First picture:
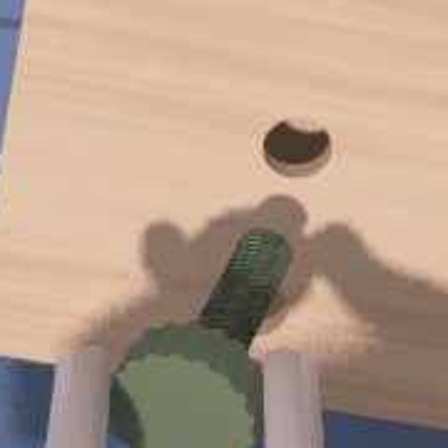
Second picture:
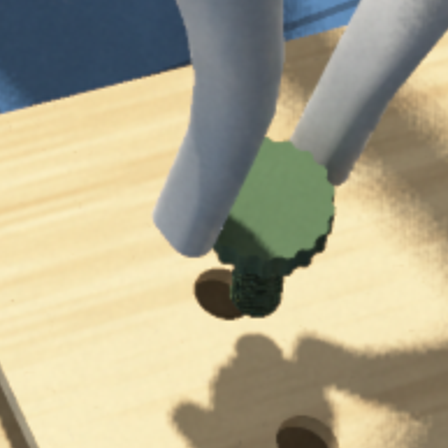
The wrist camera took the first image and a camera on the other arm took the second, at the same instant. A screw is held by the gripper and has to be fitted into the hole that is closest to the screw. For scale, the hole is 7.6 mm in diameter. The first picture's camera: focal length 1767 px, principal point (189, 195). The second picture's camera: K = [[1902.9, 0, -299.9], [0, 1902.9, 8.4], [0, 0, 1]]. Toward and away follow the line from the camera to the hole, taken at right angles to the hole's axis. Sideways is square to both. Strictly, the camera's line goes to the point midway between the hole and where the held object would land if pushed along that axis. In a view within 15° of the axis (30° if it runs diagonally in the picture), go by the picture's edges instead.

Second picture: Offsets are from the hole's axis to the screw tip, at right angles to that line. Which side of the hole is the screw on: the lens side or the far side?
the lens side
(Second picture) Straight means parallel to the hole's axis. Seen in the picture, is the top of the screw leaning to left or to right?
left
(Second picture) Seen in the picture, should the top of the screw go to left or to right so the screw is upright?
right
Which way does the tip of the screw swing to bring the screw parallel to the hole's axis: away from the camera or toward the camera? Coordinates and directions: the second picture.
Toward
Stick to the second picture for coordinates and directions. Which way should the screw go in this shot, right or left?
It should go left.
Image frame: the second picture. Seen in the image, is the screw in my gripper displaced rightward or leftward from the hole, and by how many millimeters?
Rightward, 3.5 mm
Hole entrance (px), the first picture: (297, 148)
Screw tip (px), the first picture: (266, 250)
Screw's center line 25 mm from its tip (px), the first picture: (195, 388)
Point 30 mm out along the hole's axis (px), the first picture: (309, 304)
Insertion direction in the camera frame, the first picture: [0.01, -0.51, 0.86]
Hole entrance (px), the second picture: (223, 293)
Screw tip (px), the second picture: (256, 296)
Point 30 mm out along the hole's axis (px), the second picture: (290, 163)
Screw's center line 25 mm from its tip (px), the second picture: (264, 214)
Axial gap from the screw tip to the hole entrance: 11.4 mm
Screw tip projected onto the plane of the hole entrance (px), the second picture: (231, 341)
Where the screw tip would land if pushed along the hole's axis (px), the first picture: (264, 194)
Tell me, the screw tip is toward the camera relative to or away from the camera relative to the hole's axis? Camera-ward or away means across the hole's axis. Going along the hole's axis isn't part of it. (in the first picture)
Away
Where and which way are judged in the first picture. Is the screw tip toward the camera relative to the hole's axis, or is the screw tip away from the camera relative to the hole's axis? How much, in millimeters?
Away, 5.6 mm
